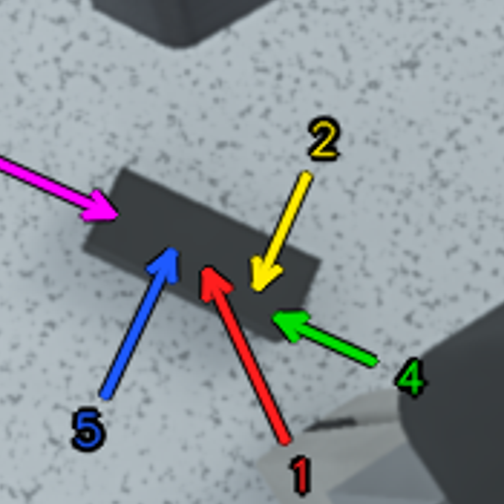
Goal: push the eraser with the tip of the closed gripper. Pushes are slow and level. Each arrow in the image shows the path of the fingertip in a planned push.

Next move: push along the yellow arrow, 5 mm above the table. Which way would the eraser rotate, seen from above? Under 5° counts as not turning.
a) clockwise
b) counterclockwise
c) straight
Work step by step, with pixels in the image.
The push goes from (306, 176) to (258, 285).
In the image, it goes mostly down.
The center of mass is at (198, 255).
The push's line passes right of the center of mass.
Pushing down, right of the center of mass, turns it clockwise.
Answer: a
